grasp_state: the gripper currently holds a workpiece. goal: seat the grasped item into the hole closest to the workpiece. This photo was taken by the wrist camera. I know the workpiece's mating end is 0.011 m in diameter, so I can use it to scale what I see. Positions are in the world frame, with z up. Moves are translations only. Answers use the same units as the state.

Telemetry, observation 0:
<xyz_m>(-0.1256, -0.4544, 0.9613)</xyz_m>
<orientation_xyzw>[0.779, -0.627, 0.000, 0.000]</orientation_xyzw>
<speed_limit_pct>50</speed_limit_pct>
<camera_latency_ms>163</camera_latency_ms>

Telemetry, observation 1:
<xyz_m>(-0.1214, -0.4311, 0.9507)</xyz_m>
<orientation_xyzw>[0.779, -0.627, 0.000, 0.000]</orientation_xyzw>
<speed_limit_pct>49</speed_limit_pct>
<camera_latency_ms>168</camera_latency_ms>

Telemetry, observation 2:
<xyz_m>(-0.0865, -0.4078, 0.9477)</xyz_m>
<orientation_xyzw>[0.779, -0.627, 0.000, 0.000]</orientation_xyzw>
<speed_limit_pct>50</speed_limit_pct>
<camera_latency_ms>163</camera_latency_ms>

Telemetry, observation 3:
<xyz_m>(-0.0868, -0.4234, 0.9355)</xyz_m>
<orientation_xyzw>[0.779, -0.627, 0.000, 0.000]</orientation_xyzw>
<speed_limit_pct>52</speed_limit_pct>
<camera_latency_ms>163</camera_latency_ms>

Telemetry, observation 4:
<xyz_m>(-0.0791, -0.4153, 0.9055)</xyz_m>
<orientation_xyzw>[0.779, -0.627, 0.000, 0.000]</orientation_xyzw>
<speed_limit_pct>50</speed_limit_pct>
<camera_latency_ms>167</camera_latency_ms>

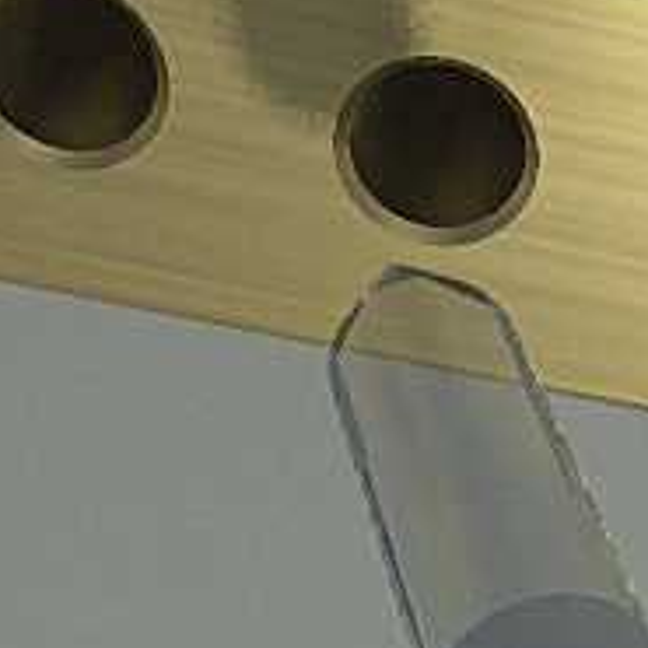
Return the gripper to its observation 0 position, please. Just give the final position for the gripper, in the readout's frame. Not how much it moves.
(-0.1256, -0.4544, 0.9613)
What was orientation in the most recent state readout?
[0.779, -0.627, 0.000, 0.000]
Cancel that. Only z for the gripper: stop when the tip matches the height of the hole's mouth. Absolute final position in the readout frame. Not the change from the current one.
(-0.0791, -0.4153, 0.8878)
